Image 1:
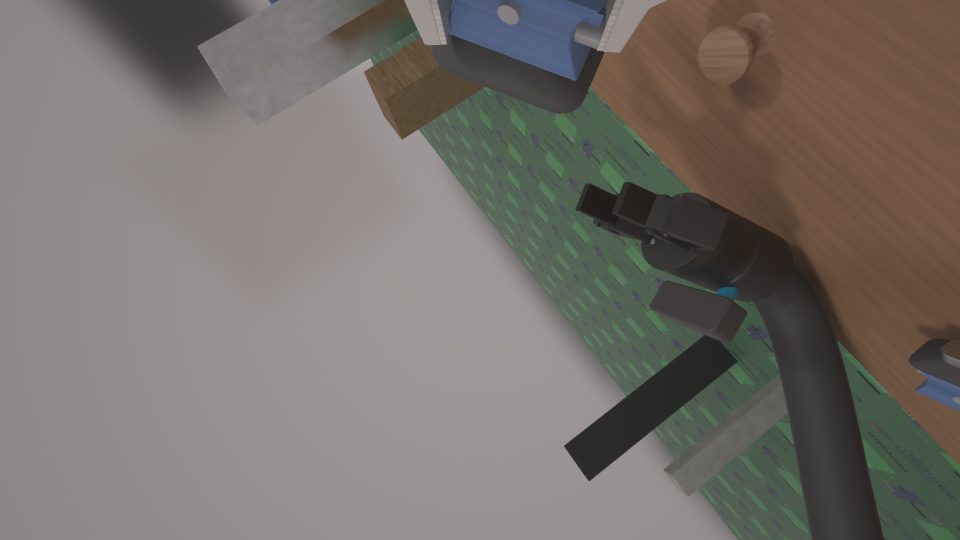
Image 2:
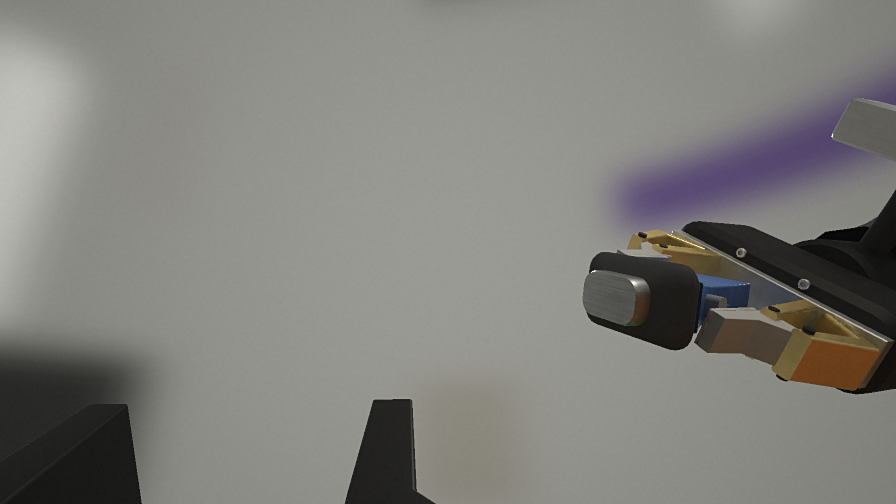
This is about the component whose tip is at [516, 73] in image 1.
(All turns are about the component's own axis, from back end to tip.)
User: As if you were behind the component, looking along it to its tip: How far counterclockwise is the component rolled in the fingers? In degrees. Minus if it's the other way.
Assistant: -19
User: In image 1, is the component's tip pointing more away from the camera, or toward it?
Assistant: Away
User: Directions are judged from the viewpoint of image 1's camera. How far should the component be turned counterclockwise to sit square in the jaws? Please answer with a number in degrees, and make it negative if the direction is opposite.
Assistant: 19
